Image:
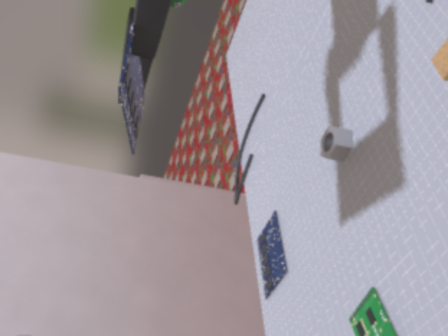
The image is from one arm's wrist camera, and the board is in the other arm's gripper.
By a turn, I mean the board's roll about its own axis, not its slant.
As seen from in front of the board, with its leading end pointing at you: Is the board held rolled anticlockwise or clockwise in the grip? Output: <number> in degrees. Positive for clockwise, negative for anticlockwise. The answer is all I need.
-16
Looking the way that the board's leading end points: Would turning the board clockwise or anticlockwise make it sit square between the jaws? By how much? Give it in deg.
anticlockwise, 16°
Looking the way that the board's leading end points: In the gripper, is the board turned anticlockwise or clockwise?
clockwise
